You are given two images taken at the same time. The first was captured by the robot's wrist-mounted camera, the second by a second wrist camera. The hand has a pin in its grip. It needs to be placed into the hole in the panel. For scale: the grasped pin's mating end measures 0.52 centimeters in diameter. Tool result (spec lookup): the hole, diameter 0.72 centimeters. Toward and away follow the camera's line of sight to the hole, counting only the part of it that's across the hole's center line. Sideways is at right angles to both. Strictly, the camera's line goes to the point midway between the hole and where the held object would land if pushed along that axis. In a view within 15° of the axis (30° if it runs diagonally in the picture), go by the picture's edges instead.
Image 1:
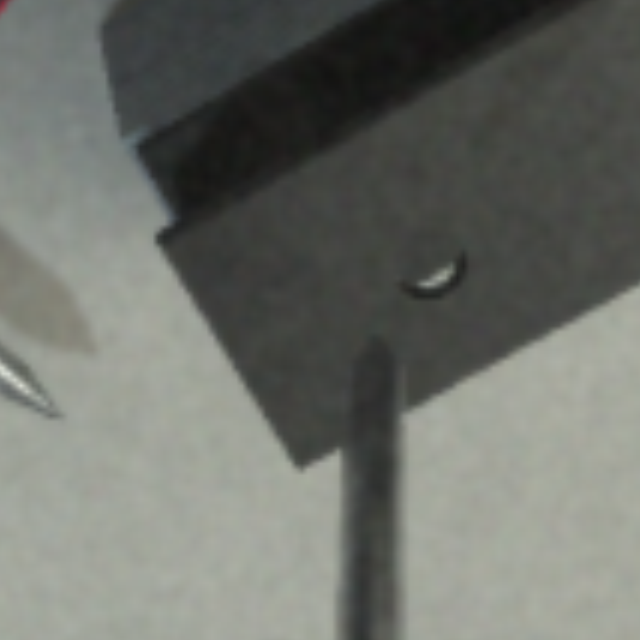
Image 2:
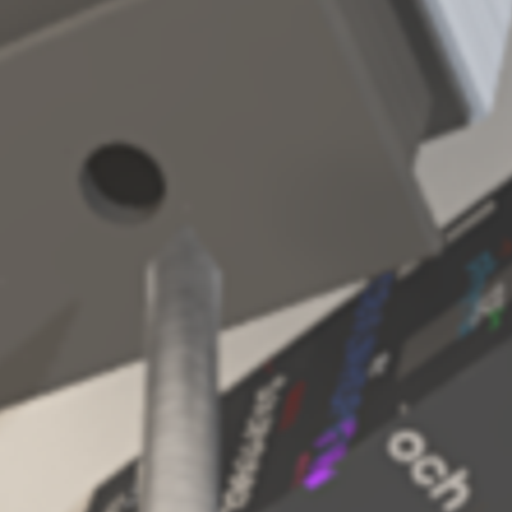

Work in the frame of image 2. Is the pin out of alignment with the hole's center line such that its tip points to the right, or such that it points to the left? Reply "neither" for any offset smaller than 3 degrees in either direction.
Left
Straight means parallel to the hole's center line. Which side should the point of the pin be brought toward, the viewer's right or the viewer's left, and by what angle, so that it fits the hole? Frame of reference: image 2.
The viewer's right, 9°
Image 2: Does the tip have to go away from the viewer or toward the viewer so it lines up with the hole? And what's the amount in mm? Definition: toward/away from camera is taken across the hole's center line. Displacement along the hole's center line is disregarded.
Away, 5 mm
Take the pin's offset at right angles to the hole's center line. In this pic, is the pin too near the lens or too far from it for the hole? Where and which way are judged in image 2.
Too near
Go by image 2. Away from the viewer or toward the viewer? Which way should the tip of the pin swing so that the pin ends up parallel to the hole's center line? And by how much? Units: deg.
Toward, 5 degrees
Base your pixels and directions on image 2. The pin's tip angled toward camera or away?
away
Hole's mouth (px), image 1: (430, 265)
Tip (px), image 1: (376, 337)
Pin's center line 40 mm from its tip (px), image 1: (371, 574)
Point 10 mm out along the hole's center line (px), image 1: (451, 308)
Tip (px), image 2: (184, 228)
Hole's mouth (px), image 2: (122, 184)
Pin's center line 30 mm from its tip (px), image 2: (180, 437)
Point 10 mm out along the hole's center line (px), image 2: (95, 242)
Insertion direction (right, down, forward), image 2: [0.20, -0.63, 0.75]
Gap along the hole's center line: 10 mm
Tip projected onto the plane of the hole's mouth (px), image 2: (209, 167)
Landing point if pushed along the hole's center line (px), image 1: (357, 291)
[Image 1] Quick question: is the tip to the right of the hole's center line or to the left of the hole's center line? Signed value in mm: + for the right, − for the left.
-7
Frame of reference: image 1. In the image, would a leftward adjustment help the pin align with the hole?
No
